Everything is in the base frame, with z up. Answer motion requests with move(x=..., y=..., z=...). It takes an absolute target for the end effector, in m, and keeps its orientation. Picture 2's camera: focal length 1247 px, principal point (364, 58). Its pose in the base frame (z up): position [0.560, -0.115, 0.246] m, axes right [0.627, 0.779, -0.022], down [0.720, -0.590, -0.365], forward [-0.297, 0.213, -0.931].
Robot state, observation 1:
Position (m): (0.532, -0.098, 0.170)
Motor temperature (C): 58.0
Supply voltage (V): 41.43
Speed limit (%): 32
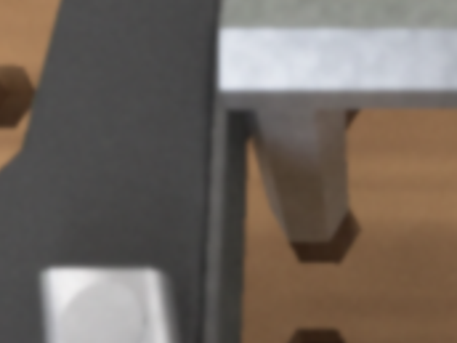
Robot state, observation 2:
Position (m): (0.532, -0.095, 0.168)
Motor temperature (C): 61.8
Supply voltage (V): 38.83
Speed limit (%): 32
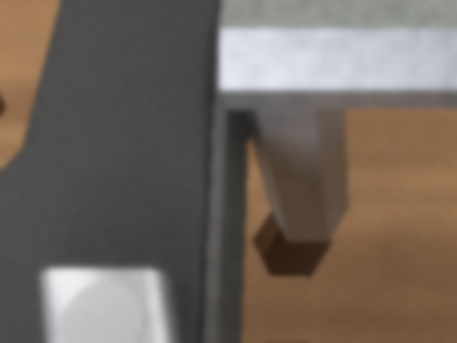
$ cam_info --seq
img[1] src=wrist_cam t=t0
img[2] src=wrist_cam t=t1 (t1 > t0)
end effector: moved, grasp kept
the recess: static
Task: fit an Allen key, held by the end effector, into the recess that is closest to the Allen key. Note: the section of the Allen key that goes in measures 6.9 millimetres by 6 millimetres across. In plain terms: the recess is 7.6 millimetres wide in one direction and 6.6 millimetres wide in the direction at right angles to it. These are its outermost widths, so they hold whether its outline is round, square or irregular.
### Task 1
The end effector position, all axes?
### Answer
(0.532, -0.095, 0.168)
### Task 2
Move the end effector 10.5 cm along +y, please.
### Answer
move(x=0.532, y=0.010, z=0.168)
